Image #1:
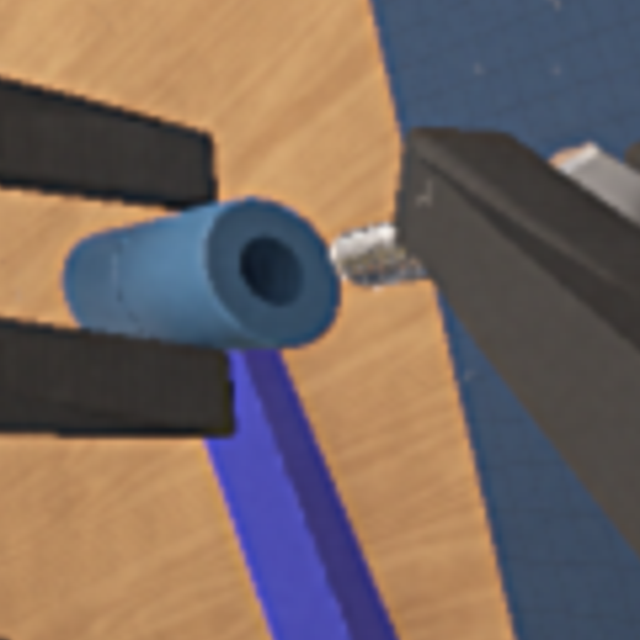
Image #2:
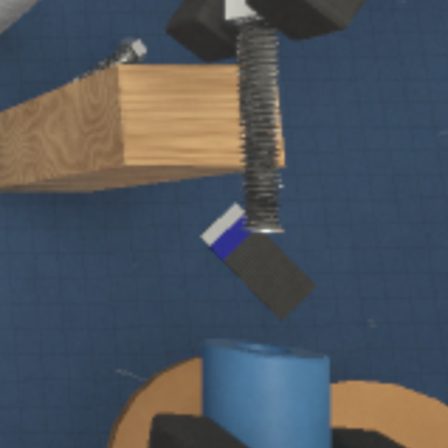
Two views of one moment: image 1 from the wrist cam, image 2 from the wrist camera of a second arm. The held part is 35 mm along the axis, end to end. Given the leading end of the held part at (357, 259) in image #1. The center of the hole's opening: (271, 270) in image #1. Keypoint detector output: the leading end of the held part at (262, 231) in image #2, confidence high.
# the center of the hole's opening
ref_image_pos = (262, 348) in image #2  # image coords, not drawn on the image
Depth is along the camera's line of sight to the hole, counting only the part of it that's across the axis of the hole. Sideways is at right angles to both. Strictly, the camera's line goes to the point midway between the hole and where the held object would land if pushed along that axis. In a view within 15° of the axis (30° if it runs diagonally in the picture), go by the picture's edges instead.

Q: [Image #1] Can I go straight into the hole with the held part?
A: Yes. It's lined up and straight, so slide it straight in.
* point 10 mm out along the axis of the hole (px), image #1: (322, 264)
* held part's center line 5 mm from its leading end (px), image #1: (387, 253)
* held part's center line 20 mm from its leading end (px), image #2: (257, 92)
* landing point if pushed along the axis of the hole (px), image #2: (263, 348)
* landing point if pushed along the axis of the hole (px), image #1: (271, 271)
